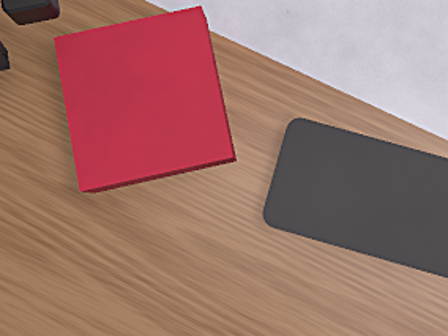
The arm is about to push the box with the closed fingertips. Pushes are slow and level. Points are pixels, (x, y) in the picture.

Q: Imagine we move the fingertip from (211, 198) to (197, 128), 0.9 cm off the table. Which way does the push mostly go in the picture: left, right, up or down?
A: up

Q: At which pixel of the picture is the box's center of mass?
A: (146, 100)

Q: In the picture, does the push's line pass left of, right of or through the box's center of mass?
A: Right of it

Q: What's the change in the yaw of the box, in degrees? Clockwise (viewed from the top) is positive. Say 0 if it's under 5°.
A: -15
